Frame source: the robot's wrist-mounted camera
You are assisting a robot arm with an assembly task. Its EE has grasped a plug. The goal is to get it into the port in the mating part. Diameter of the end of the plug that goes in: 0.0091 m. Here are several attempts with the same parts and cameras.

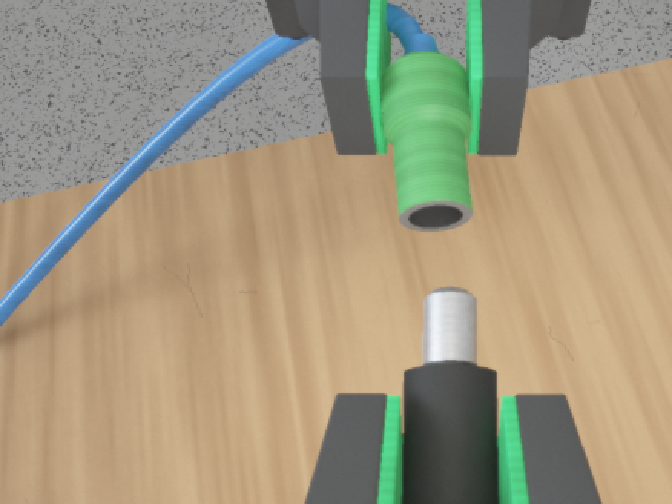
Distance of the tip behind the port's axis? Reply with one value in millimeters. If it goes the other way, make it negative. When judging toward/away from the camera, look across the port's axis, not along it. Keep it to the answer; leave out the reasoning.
-2.2
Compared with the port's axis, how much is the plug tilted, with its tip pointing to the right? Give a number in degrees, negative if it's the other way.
4.9
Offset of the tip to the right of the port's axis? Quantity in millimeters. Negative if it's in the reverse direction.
1.3
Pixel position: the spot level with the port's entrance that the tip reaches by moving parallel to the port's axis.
(442, 211)
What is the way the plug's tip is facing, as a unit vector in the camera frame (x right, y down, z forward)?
[0.00, -0.98, 0.22]

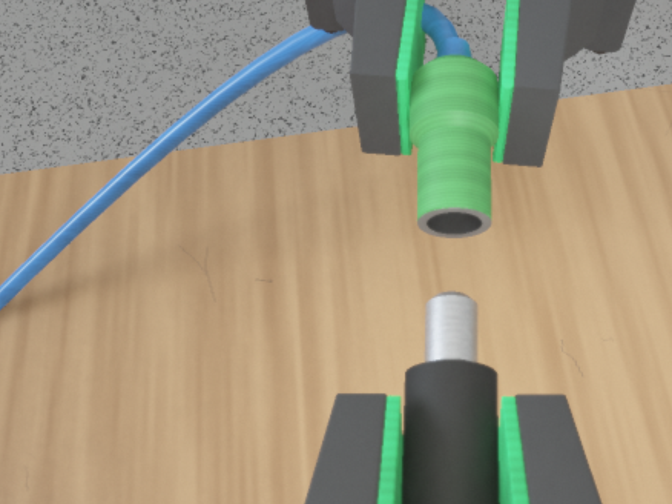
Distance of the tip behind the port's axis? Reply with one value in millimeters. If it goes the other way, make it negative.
2.0
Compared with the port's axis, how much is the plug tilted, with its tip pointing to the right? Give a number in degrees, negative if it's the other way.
0.4
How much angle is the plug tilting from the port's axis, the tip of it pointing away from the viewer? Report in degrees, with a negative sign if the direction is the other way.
7.5
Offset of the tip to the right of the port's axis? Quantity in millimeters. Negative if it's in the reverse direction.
-0.5
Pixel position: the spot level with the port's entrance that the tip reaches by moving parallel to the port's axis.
(451, 228)
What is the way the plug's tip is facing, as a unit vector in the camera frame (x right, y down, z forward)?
[0.01, -0.94, 0.34]

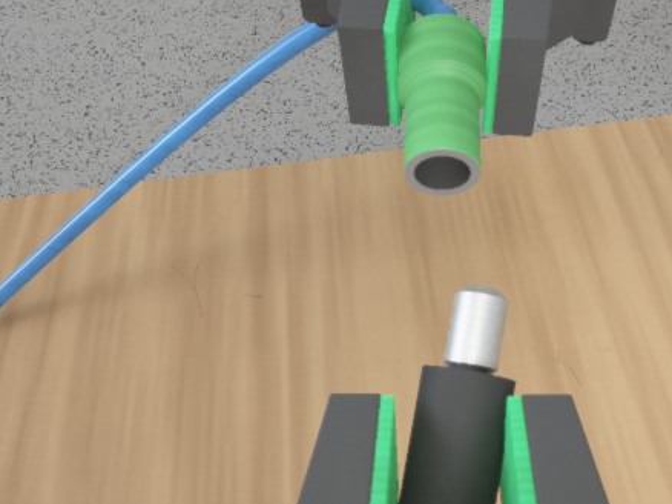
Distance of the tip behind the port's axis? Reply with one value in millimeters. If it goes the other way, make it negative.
3.7
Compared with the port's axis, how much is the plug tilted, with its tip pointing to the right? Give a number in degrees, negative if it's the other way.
10.3
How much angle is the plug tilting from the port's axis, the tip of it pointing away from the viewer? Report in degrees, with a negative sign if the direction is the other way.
-14.9
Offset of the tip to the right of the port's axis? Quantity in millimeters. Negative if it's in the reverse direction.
6.7
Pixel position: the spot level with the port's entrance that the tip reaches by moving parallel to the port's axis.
(480, 185)
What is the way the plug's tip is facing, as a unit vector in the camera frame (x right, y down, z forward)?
[0.17, -0.98, 0.09]

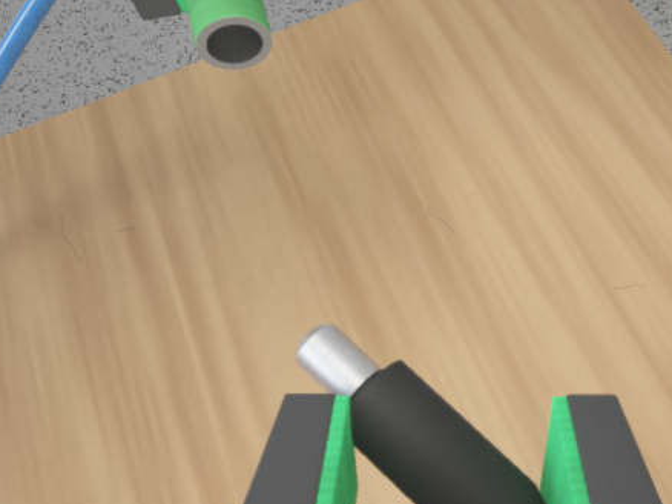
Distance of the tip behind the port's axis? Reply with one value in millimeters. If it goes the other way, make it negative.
5.8
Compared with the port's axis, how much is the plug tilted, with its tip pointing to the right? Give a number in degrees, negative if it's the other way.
-31.2
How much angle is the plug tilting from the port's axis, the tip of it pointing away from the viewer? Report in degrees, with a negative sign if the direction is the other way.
5.3
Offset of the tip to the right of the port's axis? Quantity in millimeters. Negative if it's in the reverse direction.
0.9
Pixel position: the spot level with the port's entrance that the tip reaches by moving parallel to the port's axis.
(245, 65)
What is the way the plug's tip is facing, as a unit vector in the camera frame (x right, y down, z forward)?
[-0.73, -0.66, 0.16]

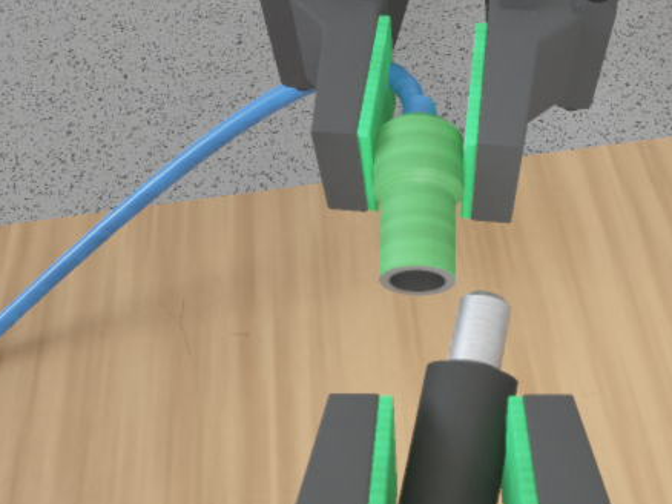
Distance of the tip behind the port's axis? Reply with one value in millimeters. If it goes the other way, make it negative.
1.5
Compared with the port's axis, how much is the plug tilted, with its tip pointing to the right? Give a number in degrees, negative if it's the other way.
11.0
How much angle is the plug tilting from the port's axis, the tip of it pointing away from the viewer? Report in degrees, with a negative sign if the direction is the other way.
-0.2
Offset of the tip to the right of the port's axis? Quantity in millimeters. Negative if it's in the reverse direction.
11.9
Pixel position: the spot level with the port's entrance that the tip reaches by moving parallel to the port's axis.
(486, 284)
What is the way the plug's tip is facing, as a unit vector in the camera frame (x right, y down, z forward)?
[0.19, -0.94, 0.27]

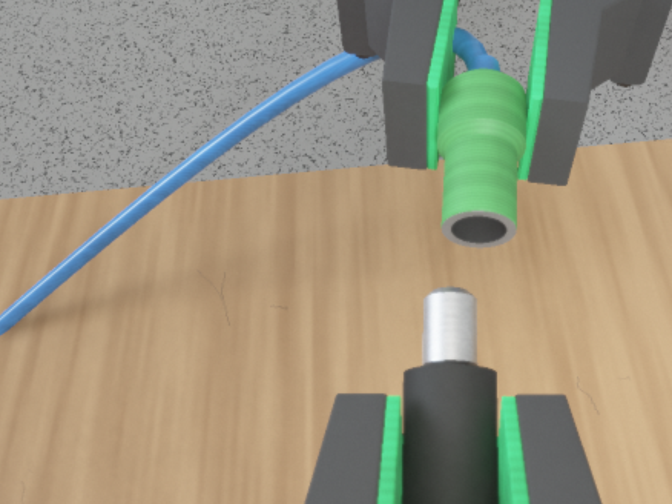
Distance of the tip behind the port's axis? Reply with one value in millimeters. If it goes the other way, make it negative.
0.3
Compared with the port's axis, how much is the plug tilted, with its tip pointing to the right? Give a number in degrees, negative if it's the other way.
-2.4
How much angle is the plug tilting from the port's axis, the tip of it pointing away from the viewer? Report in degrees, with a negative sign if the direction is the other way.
-5.9
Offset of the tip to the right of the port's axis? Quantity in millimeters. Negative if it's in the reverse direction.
-4.5
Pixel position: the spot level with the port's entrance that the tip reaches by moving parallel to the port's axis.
(452, 230)
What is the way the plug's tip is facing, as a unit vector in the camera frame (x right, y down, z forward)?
[0.00, -0.98, 0.22]

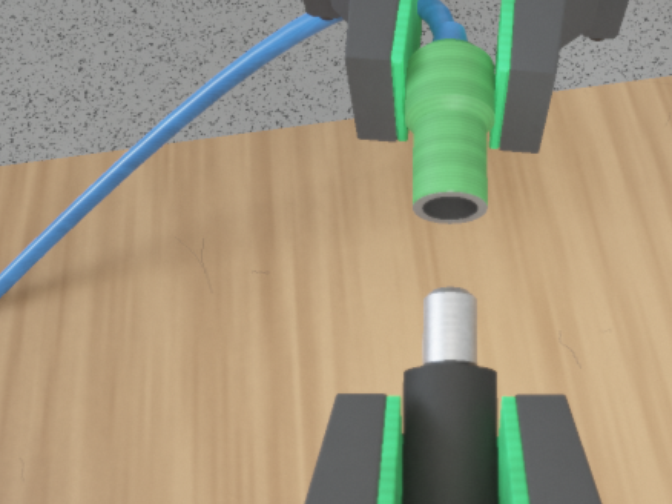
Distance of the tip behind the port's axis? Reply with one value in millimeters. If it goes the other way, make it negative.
0.0
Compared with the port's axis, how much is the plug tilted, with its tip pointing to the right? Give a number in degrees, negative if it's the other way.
0.0
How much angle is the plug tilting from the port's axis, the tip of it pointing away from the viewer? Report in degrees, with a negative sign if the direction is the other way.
0.0
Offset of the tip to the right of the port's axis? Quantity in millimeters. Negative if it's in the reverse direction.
0.0
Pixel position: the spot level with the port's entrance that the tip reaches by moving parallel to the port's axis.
(450, 208)
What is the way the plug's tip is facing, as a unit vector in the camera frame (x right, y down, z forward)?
[0.00, -0.98, 0.22]

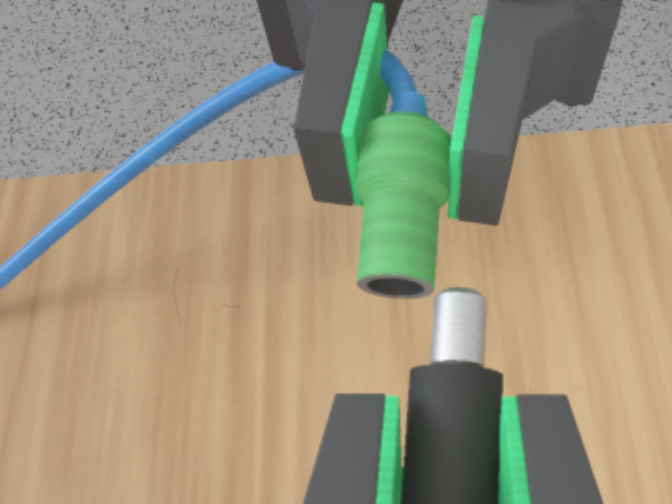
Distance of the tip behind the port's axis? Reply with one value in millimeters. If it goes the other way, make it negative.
0.2
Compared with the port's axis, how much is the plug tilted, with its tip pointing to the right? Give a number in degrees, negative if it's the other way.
0.0
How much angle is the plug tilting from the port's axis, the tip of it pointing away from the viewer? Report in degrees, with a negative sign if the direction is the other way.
0.0
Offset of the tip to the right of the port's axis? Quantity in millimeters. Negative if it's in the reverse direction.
11.1
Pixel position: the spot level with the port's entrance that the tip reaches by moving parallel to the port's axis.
(461, 292)
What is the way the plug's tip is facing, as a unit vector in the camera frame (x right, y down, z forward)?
[0.06, -0.98, 0.21]
